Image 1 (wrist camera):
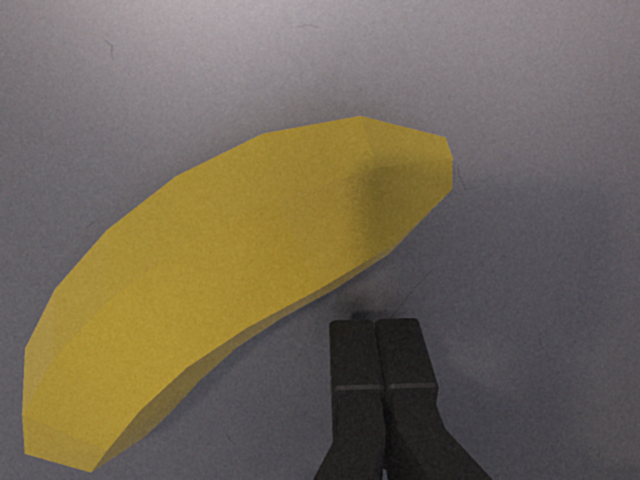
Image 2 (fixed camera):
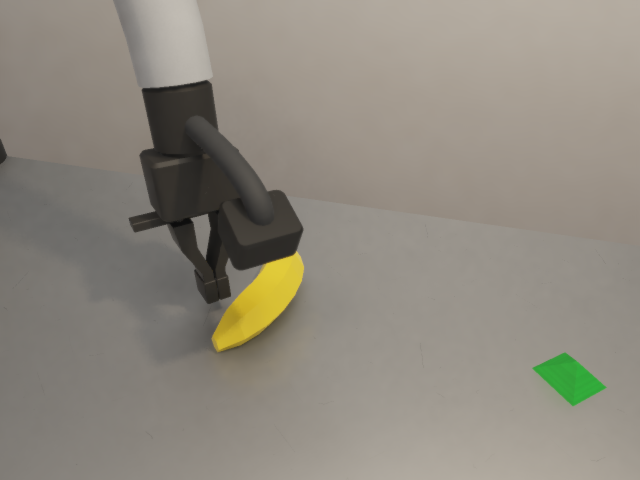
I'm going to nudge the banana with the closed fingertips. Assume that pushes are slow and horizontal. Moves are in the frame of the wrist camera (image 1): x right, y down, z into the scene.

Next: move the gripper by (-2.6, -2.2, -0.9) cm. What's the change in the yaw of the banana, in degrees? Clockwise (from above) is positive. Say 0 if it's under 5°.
-29

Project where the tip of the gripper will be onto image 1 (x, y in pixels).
(244, 263)

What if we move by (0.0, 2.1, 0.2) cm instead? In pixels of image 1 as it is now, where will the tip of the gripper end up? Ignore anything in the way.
(371, 451)
